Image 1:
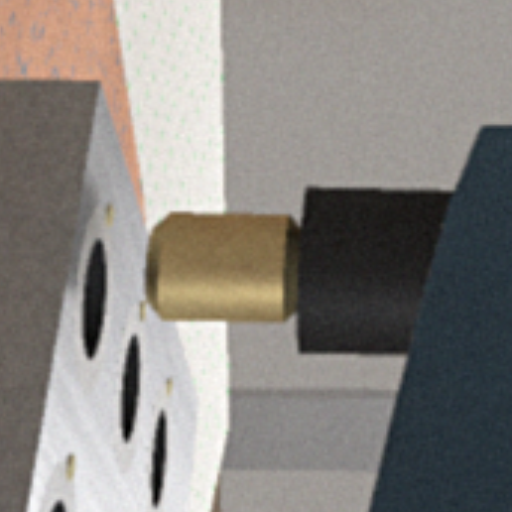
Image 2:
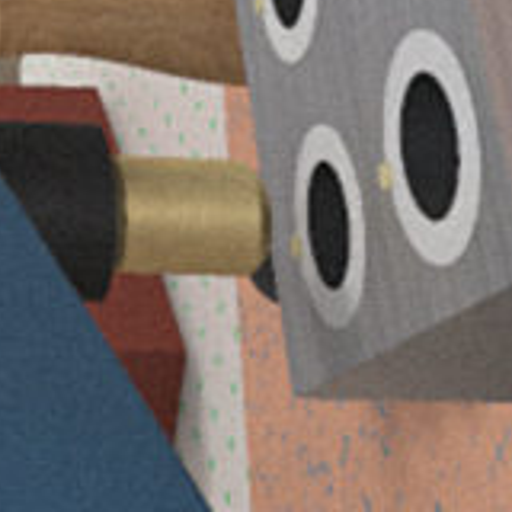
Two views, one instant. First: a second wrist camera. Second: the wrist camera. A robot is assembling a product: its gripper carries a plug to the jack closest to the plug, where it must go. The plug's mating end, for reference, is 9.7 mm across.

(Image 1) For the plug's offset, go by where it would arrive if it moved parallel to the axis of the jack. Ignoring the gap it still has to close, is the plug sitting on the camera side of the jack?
No

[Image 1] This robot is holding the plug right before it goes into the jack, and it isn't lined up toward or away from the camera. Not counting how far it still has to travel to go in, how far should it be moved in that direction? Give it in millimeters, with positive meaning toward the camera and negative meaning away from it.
+2.7 mm

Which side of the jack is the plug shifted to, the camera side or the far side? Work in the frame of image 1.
The far side, 2.7 mm.

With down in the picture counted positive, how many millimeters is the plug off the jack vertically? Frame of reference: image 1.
-3.0 mm

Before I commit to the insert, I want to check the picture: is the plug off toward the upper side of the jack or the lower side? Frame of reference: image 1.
It's off toward the upper side in the picture.
